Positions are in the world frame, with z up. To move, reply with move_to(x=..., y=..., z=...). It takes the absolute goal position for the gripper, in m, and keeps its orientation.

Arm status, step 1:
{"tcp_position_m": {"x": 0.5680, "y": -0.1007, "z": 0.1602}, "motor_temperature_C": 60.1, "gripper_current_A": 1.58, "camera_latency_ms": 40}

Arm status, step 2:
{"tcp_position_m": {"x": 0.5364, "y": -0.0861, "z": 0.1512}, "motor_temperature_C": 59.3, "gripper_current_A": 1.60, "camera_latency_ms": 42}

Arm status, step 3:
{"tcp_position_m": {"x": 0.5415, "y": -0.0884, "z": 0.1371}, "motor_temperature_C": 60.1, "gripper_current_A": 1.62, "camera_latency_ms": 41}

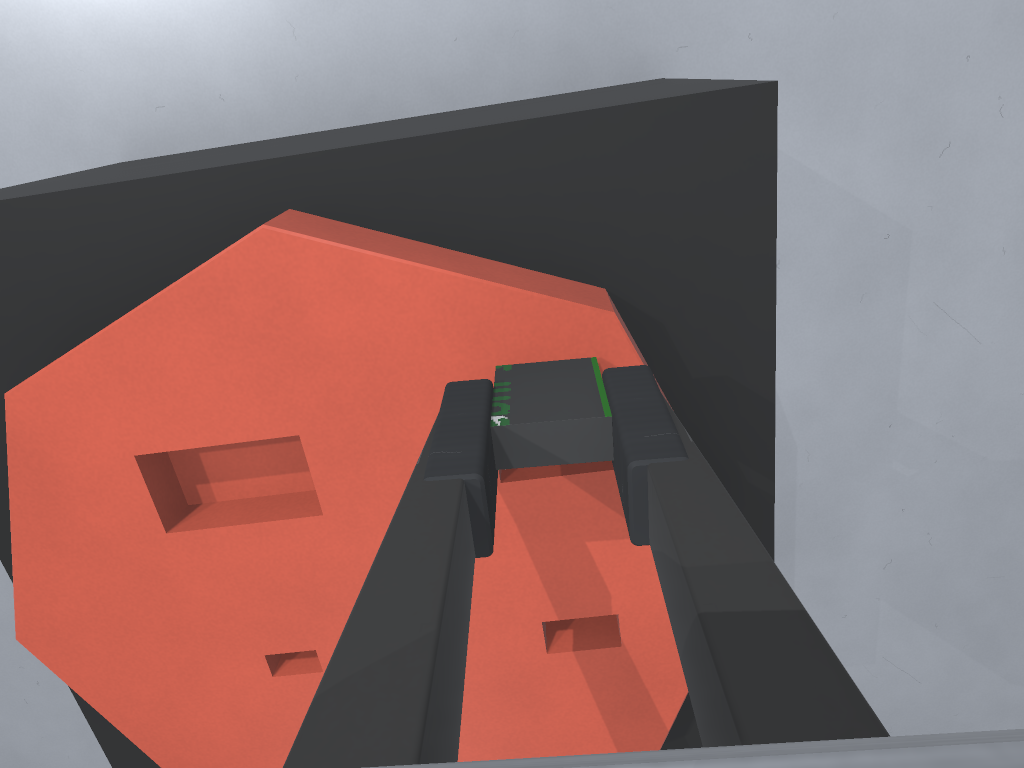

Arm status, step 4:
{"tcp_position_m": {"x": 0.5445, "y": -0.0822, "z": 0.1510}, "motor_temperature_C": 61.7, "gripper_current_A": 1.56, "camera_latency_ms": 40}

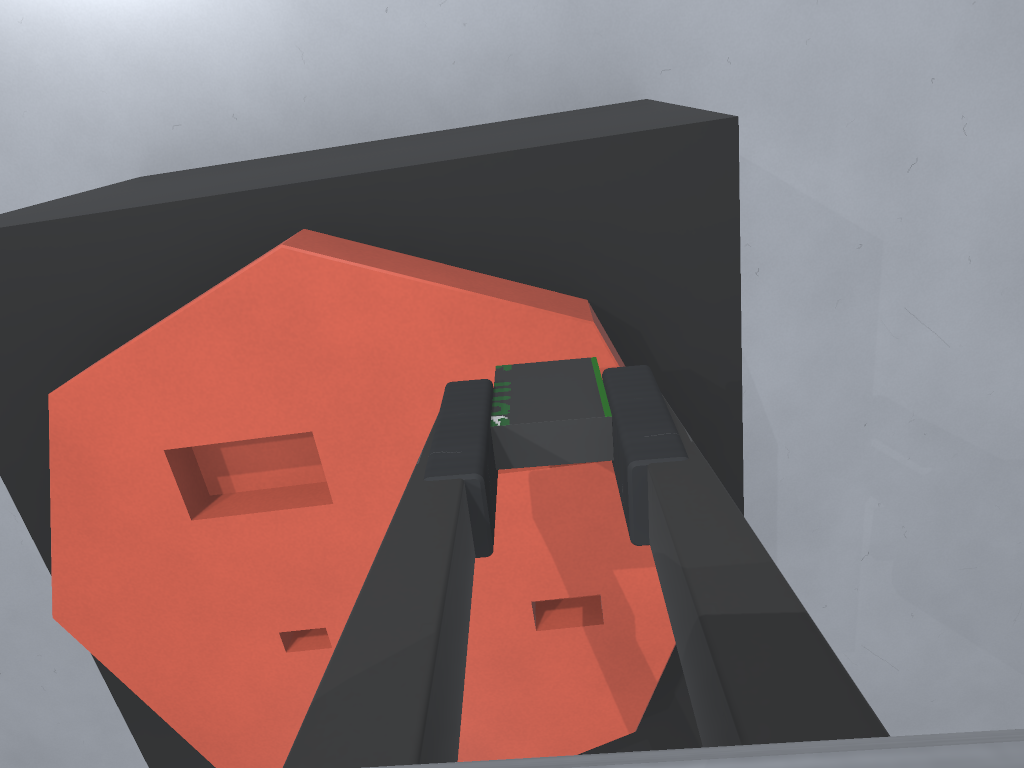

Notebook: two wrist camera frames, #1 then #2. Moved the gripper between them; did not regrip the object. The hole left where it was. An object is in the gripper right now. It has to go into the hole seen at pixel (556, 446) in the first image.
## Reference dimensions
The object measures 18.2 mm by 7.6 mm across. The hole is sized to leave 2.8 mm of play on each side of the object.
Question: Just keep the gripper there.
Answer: move_to(x=0.5445, y=-0.0822, z=0.1510)

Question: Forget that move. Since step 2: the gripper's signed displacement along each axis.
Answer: {"x": 0.0081, "y": 0.0039, "z": -0.0002}
